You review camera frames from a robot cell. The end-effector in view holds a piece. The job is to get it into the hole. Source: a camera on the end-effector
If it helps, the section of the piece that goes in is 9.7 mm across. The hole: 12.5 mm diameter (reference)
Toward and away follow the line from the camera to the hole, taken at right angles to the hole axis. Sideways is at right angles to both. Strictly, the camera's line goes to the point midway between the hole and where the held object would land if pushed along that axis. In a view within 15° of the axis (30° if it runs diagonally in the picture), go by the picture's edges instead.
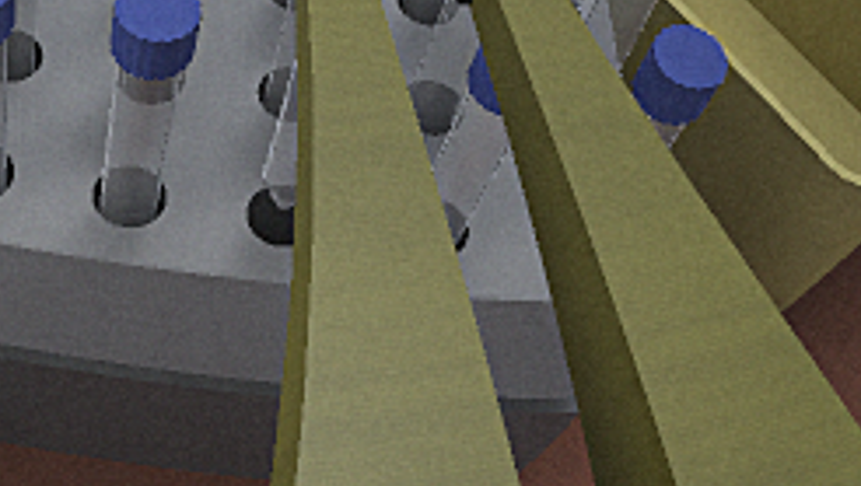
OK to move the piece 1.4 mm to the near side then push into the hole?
Yes. It's already straight, so go ahead.
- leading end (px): [283, 203]
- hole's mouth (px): [283, 215]
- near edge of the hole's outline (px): [272, 245]
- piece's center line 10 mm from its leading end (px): [293, 172]
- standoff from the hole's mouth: 1.7 mm
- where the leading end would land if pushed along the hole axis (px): [281, 207]
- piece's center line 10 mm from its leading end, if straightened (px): [294, 172]
